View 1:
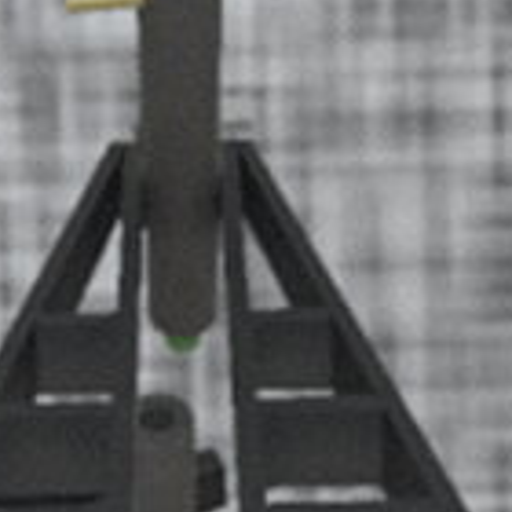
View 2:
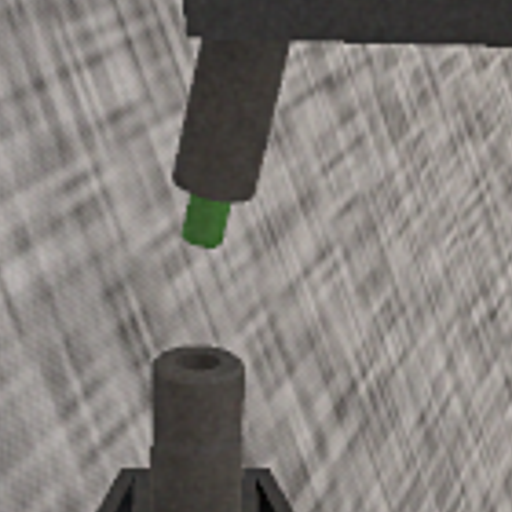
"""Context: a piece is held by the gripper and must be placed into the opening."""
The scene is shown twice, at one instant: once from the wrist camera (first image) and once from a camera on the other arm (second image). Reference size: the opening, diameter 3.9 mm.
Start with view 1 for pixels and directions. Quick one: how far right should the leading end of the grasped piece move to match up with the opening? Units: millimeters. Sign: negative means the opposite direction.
-2.9
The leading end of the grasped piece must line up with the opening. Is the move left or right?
left
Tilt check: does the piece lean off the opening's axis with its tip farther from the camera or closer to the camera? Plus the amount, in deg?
12 degrees farther
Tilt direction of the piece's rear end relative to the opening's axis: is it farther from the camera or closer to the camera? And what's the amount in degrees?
12 degrees closer
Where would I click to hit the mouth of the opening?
(156, 418)
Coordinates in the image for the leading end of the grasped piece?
(182, 338)
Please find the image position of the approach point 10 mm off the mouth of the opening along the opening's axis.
(155, 346)
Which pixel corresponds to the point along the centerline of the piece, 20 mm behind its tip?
(181, 212)
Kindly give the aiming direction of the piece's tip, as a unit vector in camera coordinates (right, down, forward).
[0.00, 0.78, 0.63]
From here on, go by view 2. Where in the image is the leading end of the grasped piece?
(201, 239)
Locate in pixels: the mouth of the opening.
(198, 361)
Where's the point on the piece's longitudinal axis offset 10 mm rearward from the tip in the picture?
(225, 132)
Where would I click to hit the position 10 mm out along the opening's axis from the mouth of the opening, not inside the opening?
(199, 252)
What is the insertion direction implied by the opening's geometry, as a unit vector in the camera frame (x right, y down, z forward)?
[-0.01, 0.96, 0.29]
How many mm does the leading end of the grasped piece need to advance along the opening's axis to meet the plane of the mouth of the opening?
10.1 mm
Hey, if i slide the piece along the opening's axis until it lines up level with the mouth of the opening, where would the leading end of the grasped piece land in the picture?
(199, 348)
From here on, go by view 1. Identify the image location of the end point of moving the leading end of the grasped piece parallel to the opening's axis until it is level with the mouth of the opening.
(184, 411)
